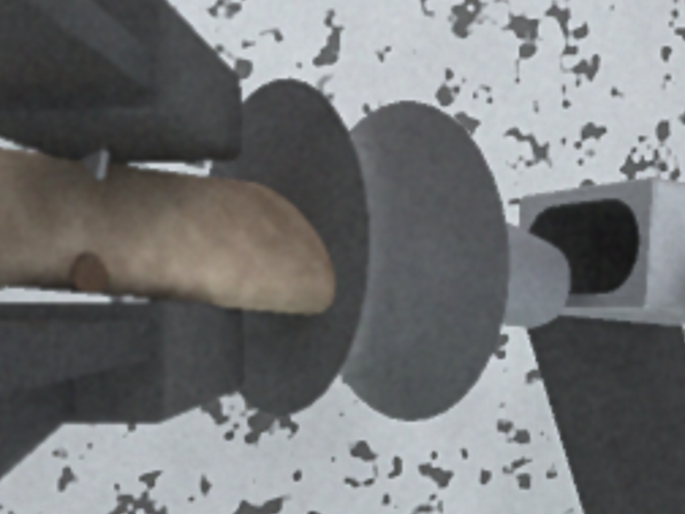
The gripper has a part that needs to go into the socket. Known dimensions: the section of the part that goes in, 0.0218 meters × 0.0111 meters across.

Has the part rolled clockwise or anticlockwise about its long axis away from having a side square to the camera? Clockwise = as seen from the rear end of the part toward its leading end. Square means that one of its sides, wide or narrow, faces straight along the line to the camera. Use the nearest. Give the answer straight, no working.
Clockwise
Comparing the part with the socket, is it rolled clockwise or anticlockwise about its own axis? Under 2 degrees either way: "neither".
Clockwise
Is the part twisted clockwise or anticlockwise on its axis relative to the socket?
Clockwise
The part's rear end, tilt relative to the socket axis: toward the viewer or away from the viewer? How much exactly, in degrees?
0.0 degrees
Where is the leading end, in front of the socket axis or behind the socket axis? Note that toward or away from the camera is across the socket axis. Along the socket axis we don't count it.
Behind
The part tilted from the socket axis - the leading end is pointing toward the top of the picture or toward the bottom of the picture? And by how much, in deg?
0.0 degrees
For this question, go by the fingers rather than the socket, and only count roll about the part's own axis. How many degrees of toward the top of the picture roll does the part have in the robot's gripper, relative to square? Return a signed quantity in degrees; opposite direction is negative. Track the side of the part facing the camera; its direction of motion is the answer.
-20.3
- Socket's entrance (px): (577,248)
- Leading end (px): (524,272)
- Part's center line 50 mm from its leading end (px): (163,230)
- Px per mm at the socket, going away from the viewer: 5.1
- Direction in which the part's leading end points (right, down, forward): [0.90, 0.08, 0.43]
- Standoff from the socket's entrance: 2.2 mm
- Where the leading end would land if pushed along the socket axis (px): (538,273)
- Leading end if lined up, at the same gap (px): (563,246)
